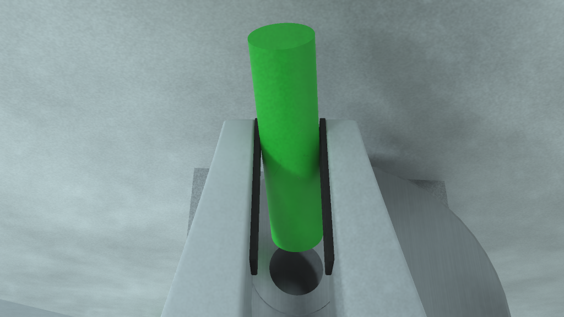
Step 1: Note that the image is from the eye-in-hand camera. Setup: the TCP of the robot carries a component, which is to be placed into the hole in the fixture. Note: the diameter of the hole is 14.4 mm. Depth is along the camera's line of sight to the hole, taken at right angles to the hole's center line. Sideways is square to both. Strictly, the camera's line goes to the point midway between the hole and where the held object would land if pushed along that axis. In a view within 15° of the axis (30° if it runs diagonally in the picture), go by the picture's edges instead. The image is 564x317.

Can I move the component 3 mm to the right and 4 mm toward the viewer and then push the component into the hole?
Not yet. Tilt the component's back end 17° to the right and 21° toward the viewer, pivoting on its tip. Then make that move, and push it straight in.
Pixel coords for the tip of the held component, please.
(297, 233)
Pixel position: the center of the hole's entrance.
(296, 268)
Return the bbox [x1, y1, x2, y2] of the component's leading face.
[271, 215, 323, 252]
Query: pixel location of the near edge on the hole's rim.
(287, 293)
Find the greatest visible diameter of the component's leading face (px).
51 px
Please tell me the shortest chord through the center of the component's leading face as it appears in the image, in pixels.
36 px
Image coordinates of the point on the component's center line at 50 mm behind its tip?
(281, 42)
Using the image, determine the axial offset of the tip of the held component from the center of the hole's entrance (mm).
14 mm
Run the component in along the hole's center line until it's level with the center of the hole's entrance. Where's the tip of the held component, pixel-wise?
(291, 251)
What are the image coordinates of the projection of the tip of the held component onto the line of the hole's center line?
(303, 251)
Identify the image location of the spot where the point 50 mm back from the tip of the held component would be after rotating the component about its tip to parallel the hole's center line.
(335, 122)
